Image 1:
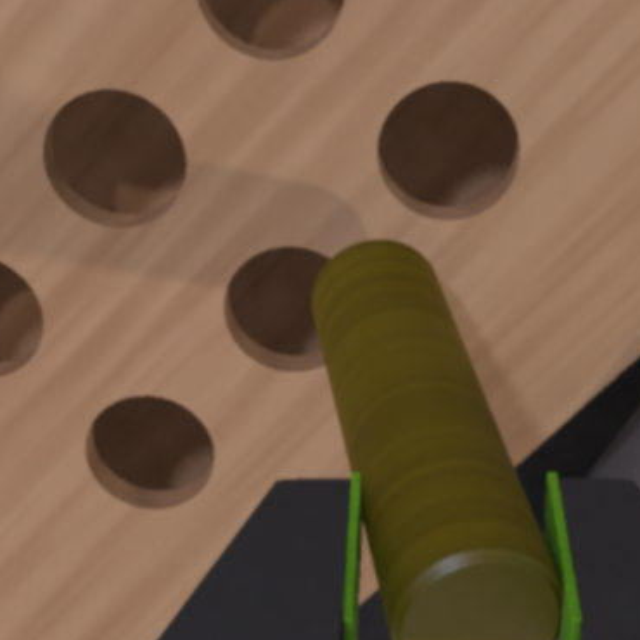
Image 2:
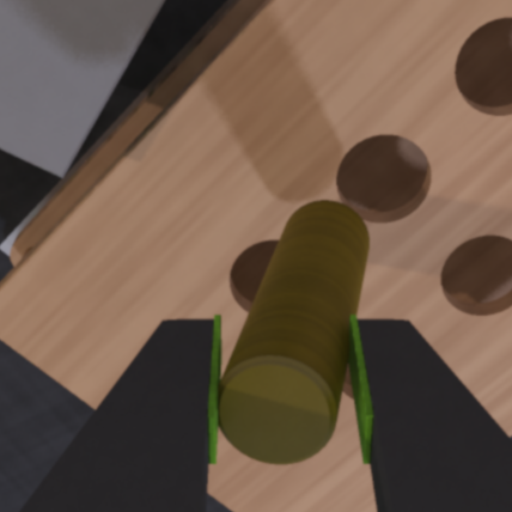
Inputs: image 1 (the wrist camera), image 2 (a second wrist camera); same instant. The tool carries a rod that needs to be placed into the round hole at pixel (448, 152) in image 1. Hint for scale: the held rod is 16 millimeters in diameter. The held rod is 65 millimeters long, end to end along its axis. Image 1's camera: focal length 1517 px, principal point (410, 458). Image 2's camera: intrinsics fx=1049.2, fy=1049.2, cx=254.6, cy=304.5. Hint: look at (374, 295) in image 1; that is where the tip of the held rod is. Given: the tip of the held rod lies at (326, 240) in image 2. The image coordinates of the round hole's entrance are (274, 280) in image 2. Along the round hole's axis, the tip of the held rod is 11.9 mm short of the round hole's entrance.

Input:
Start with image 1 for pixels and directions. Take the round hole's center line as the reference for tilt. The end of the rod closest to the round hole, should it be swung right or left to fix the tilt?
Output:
It should be swung right.

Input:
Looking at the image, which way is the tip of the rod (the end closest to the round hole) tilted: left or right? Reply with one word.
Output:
left

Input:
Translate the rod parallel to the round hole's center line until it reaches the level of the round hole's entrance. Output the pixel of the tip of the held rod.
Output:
(376, 260)

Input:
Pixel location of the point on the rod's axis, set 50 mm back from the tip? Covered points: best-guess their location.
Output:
(450, 529)

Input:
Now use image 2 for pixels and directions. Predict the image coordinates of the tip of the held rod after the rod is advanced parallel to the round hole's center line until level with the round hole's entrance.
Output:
(322, 214)

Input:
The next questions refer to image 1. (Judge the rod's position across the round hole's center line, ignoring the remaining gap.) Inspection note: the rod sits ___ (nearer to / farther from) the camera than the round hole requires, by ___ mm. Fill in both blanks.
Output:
Farther from, 14.5 mm

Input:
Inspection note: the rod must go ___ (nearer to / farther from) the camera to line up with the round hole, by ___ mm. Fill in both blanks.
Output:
Nearer to, 14.5 mm

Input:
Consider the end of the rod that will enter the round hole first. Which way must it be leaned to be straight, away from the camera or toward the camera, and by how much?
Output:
Away from the camera, 5°

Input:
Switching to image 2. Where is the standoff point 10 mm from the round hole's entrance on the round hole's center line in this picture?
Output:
(275, 304)

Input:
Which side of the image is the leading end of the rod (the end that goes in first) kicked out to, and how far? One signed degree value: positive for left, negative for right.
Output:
-9°

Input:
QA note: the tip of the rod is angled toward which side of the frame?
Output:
Right
